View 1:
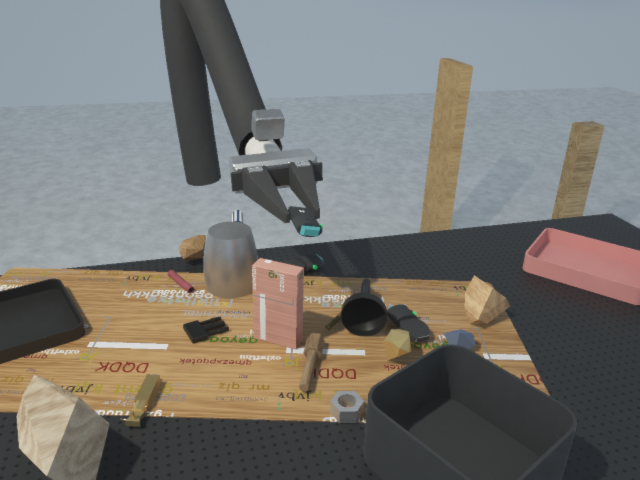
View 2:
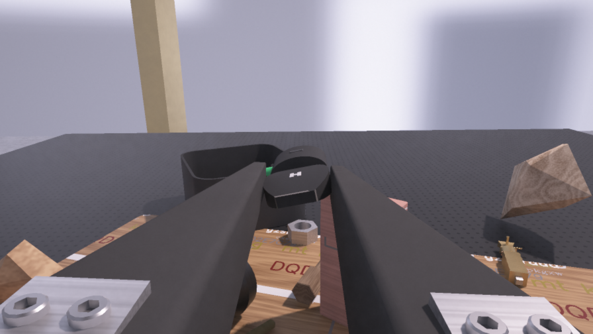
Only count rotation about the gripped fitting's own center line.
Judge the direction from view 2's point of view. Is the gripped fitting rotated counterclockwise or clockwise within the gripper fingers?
counterclockwise
